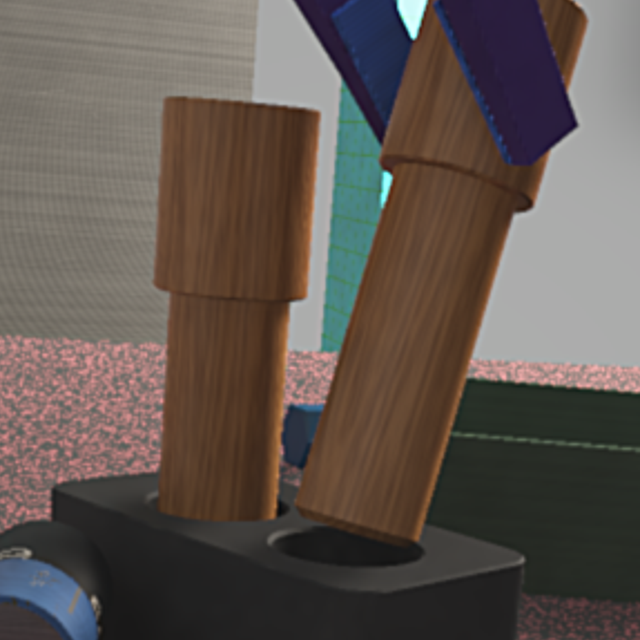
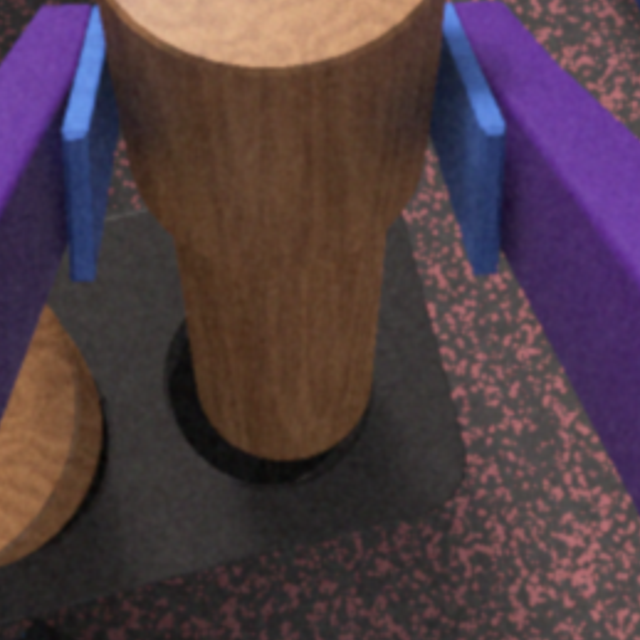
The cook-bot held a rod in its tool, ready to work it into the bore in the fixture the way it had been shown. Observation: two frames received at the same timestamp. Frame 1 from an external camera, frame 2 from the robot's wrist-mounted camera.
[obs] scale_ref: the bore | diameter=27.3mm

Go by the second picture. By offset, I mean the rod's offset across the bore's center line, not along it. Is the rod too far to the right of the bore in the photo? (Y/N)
Y
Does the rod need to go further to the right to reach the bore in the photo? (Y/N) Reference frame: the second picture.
N
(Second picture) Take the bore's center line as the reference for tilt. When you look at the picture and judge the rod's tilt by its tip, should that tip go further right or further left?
The tip should go further left.
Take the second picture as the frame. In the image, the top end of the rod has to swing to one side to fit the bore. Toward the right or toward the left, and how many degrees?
Toward the right, 4°
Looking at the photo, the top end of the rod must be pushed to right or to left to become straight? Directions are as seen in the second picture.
right
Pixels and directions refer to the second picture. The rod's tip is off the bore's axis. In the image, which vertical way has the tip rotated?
Down
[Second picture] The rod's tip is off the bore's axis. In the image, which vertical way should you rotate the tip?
Up
